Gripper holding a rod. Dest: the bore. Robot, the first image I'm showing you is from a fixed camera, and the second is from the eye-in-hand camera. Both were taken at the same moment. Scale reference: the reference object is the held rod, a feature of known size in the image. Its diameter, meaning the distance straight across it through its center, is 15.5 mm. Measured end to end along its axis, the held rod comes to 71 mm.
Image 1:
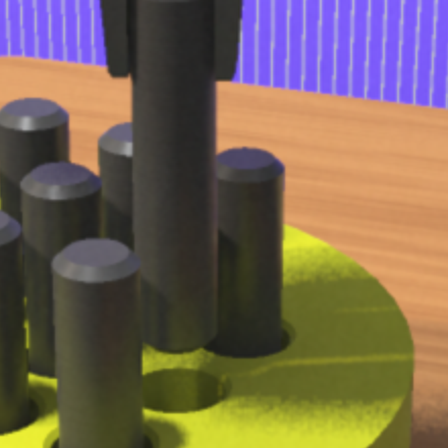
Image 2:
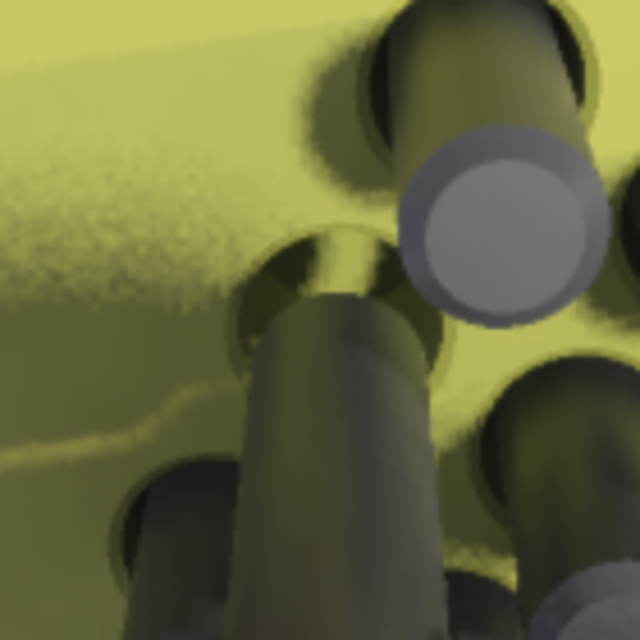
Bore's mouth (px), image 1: [176, 386]
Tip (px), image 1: [176, 340]
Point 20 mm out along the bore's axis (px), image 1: [176, 294]
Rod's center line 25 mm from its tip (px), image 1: [175, 221]
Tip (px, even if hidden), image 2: [338, 366]
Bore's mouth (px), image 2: [340, 333]
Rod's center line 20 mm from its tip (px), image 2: [338, 464]
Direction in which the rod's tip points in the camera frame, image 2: [0.00, -0.49, 0.87]
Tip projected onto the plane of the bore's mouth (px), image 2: [339, 322]
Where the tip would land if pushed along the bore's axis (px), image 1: [176, 389]
